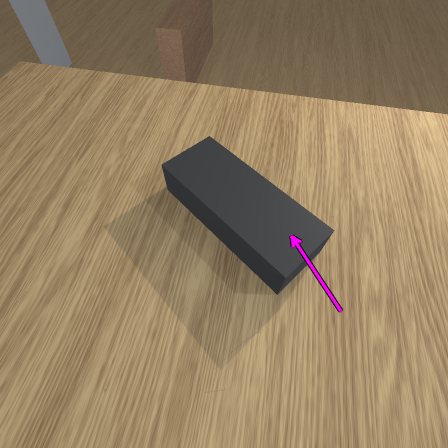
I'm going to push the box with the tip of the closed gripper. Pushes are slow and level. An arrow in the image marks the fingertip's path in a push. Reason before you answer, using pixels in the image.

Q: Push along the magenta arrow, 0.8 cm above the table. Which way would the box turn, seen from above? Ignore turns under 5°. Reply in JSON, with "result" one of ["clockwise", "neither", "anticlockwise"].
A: Center of mass: (240, 207)
Path: (340, 310) to (292, 237)
Looking along the push, its line passes 2.3 cm right of the center of mass.
Pushing on the right turns it counterclockwise.
Answer: {"result": "anticlockwise"}
